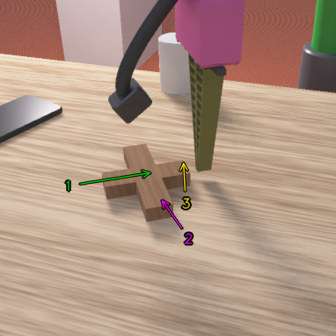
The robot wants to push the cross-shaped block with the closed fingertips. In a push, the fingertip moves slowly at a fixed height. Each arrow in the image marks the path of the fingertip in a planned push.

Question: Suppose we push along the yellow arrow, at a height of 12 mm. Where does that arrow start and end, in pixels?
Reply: From (185, 191) to (183, 163)

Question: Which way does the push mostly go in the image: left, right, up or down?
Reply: up

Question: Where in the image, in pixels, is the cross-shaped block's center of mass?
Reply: (146, 179)

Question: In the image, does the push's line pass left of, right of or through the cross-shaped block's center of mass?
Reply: Right of it

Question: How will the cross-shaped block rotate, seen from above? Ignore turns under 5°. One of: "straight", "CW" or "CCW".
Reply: CCW
